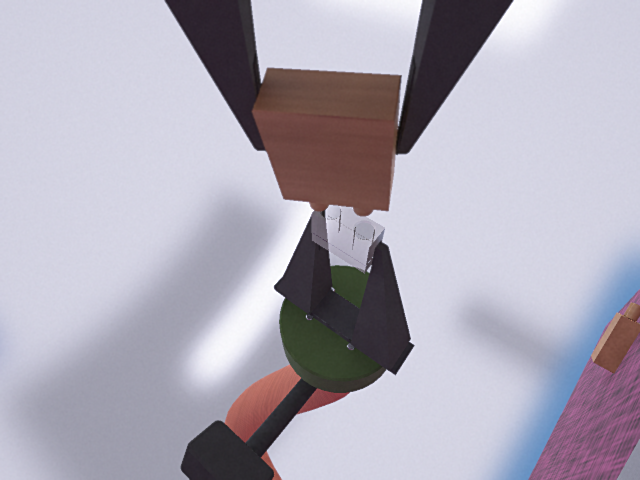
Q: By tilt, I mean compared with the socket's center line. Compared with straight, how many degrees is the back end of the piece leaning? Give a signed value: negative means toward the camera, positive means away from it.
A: -8°

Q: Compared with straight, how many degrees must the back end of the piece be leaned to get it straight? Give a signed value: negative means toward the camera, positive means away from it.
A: +8°

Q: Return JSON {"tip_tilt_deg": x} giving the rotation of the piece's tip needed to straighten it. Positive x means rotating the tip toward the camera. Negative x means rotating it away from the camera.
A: {"tip_tilt_deg": 8}

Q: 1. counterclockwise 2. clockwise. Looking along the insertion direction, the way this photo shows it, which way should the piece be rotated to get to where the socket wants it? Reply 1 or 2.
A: 2

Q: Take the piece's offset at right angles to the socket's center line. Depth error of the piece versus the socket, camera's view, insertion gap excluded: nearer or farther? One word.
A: nearer

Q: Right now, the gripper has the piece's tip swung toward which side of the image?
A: Right

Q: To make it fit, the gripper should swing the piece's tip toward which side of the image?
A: Left

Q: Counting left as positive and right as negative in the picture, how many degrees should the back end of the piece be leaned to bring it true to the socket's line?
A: -5°

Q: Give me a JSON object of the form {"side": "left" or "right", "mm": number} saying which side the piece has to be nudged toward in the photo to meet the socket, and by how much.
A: {"side": "right", "mm": 3}

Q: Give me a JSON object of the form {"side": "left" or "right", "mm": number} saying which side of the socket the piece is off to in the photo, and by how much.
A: {"side": "left", "mm": 3}

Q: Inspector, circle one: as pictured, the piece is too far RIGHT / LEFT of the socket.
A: Left

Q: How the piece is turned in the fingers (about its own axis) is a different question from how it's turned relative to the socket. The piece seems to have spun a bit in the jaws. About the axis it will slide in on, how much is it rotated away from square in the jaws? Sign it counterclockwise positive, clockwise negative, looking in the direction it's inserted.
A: -9°

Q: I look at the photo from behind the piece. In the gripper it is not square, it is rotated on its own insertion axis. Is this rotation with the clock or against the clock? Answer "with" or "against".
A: with
